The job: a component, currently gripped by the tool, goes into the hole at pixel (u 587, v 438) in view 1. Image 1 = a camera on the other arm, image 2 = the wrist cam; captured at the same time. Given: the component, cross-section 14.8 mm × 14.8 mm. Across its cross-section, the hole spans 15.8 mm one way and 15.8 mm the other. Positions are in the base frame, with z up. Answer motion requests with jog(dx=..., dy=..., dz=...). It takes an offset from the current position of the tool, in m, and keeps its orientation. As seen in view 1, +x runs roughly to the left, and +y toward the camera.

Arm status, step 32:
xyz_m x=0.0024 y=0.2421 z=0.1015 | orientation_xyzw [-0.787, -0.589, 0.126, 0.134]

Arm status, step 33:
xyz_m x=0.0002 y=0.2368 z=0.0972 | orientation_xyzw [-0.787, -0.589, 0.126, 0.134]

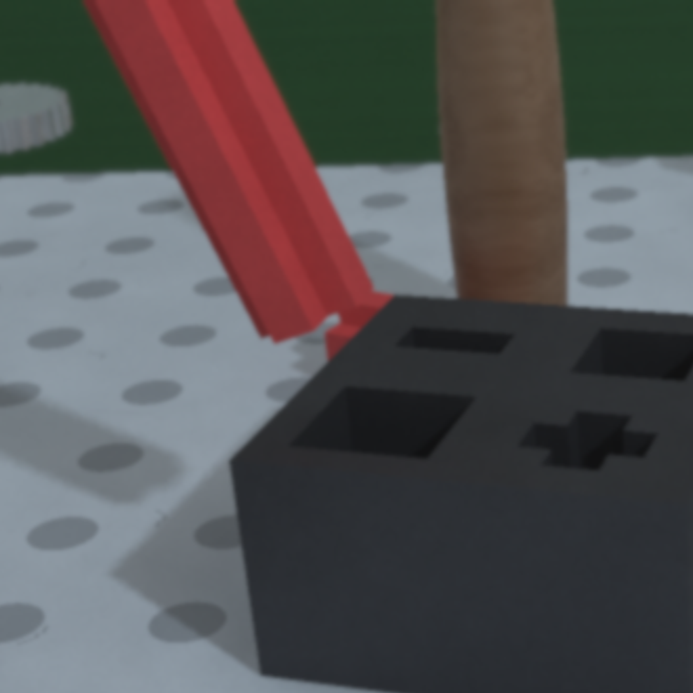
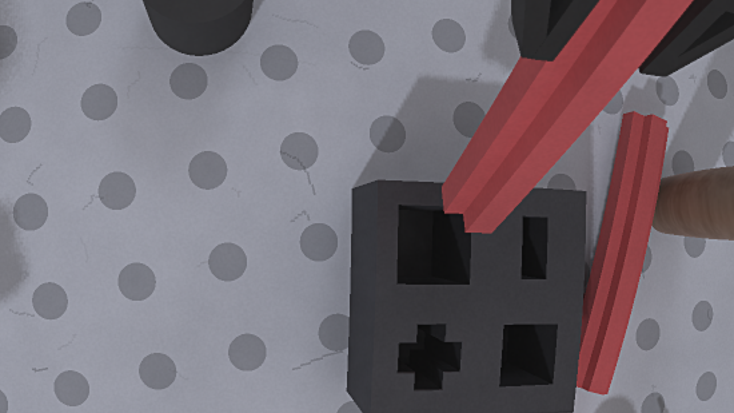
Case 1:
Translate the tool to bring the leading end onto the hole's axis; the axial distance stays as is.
jog(dx=-0.0337, dy=0.0153, dz=0.0000)
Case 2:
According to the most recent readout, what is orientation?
[-0.787, -0.589, 0.126, 0.134]
